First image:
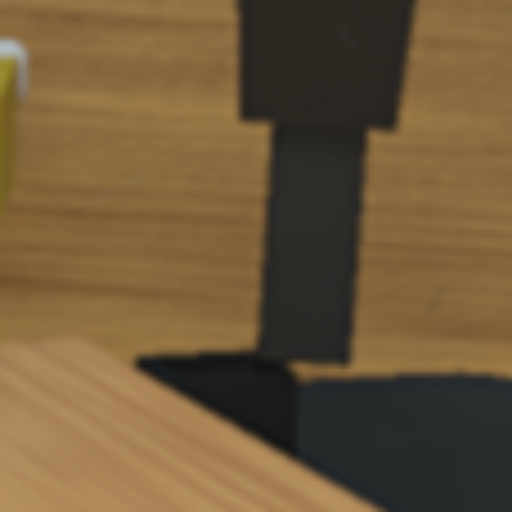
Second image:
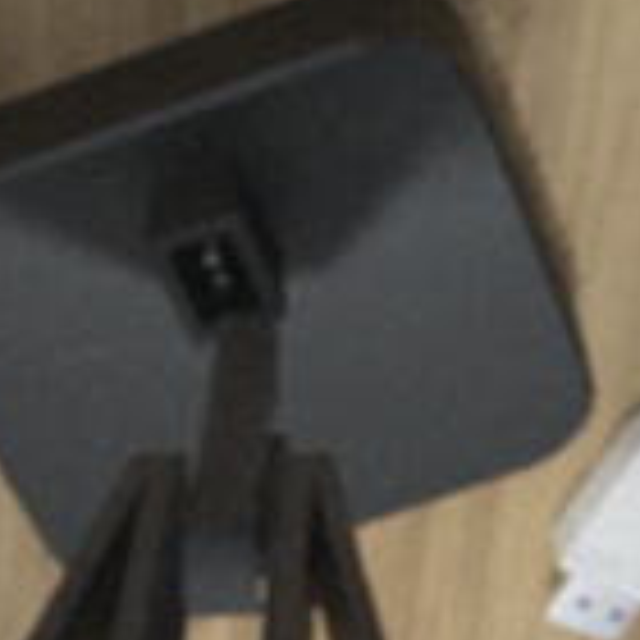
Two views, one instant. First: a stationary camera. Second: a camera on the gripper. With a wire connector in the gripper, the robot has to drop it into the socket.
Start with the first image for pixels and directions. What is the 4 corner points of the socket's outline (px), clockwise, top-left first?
(155, 358), (256, 353), (278, 372), (176, 377)
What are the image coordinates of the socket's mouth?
(216, 365)
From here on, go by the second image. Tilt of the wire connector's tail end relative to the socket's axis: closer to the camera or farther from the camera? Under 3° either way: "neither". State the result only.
neither
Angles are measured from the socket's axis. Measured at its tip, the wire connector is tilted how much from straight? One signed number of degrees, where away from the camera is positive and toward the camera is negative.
-2°
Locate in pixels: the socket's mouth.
(215, 281)
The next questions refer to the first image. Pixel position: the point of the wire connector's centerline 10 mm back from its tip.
(313, 225)
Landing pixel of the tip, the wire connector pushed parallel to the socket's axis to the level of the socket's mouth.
(303, 360)
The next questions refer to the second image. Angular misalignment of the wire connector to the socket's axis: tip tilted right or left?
Right
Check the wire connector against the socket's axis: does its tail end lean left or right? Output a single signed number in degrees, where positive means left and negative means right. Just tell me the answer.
+4
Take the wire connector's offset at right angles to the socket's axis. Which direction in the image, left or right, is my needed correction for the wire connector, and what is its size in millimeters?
Left, 2.7 mm
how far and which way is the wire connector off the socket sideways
2.7 mm right
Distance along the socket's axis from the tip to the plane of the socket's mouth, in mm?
0.4 mm
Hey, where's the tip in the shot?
(249, 350)
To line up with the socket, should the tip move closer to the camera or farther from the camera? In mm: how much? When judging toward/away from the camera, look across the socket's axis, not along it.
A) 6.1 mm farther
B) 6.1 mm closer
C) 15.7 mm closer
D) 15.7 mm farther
B
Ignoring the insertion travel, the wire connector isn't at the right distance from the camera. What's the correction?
Bring it closer to the camera.
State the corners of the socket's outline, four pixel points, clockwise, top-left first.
(163, 252), (228, 229), (267, 308), (203, 331)
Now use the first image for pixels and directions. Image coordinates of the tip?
(304, 355)
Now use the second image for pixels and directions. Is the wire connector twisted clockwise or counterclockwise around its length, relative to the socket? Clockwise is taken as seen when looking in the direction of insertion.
Clockwise
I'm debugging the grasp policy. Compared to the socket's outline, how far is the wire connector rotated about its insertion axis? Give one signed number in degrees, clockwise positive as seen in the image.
20°
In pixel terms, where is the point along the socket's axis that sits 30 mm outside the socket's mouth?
(208, 540)
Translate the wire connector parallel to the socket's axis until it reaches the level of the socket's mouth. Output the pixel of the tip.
(249, 347)
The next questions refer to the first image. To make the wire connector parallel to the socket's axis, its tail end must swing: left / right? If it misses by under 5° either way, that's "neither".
neither
